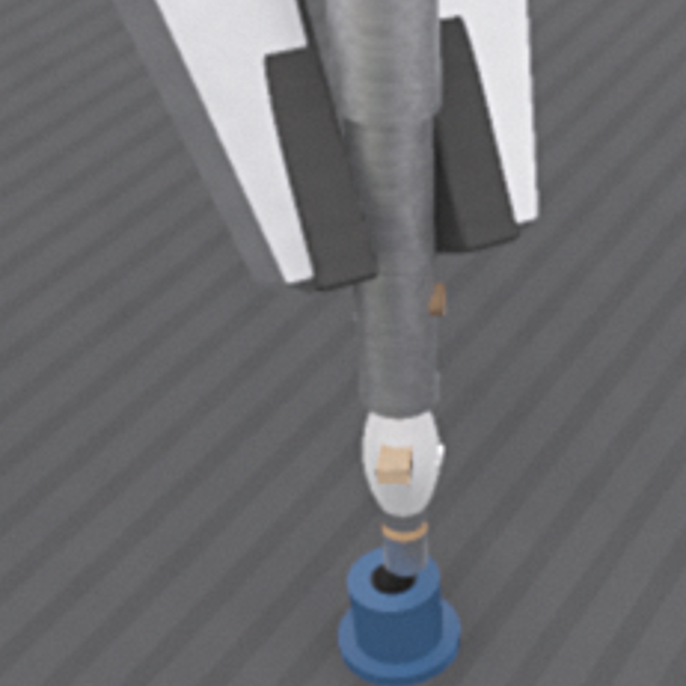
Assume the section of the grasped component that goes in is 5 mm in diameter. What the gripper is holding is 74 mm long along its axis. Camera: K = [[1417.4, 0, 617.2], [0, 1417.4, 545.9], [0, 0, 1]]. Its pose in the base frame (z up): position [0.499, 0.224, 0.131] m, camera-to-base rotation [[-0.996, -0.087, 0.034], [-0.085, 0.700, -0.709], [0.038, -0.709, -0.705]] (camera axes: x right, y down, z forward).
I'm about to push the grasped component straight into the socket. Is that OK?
Not yet. Tilt the grasped component's back end 2° to the left and 3° nearer to the camera, pivoting on its lower end. Shift the grasped component 1.6 mm to the left. Then push it straight in.

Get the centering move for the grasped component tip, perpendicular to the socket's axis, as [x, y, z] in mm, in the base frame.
[1.5, 0.7, 0.0]

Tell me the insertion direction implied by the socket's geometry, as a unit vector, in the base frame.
[0.00, 0.00, -1.00]

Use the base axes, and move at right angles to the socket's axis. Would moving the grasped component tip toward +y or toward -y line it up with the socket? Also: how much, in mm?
+y, 0.7 mm

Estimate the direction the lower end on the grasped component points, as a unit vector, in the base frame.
[0.03, 0.07, -1.00]
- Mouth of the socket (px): x=393, y=577
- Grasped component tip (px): x=406, y=562
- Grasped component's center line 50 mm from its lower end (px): x=389, y=160
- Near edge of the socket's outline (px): x=395, y=595
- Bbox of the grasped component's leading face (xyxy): [384, 547, 427, 576]
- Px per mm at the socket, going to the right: 8.7
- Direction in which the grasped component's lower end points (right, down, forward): [-0.07, 0.75, 0.66]
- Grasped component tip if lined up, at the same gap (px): x=392, y=565
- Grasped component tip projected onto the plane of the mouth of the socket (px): x=407, y=574
